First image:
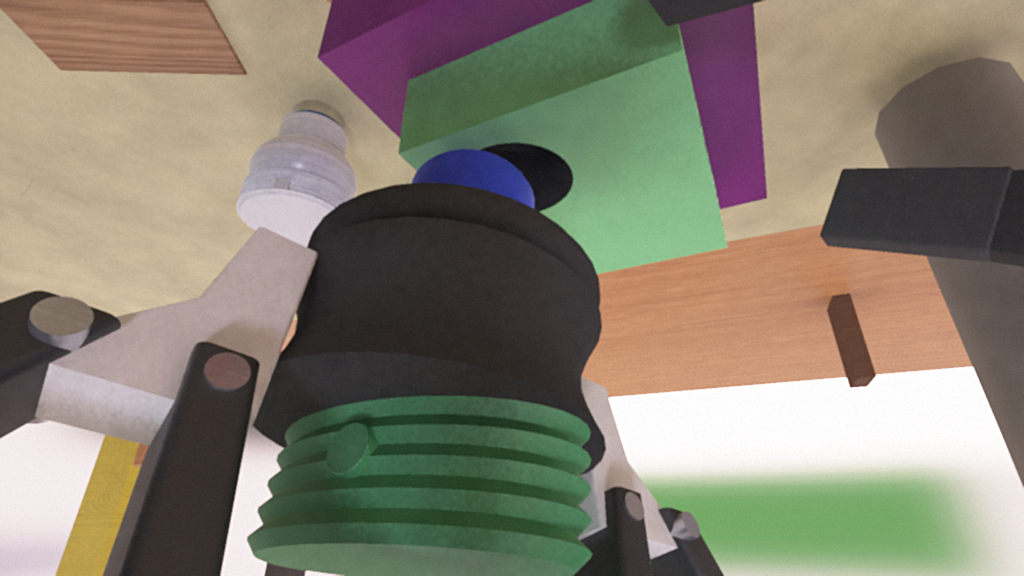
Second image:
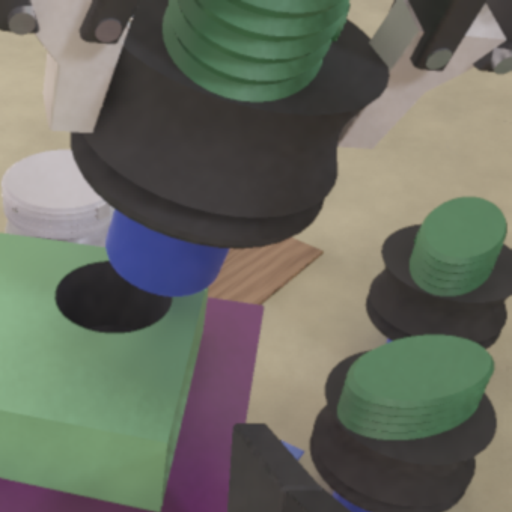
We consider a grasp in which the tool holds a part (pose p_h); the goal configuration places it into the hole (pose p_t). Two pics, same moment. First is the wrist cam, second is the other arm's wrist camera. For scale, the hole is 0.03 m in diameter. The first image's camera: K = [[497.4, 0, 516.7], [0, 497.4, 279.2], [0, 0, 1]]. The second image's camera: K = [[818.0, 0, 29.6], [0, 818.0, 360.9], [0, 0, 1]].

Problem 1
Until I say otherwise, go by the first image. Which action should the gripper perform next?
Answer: Tilt the part's back end 5 deg right and 12 deg away from the camera, pivoting on its tip. Move the part 10.1 mm right and 6.5 mm away from the camera. Then guide it straight in.
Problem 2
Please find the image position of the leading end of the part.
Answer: (473, 197)
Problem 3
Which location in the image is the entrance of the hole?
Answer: (515, 182)
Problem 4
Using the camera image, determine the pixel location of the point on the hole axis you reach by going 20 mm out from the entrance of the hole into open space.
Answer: (514, 250)
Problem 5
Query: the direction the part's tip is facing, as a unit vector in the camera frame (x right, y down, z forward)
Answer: [0.08, -0.78, 0.62]
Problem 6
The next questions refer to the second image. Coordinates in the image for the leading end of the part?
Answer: (161, 257)
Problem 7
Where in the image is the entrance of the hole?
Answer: (113, 295)
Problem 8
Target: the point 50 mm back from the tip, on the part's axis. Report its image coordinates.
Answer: (229, 73)
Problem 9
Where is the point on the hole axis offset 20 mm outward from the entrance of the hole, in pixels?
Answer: (115, 229)
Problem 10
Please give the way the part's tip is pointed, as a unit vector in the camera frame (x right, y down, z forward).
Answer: [-0.16, 0.66, 0.74]
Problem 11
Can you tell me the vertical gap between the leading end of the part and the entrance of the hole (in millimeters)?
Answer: 9.6 mm
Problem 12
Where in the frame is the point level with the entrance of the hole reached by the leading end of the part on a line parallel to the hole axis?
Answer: (158, 288)
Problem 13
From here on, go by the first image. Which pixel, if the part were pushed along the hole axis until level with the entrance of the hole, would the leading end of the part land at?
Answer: (475, 164)
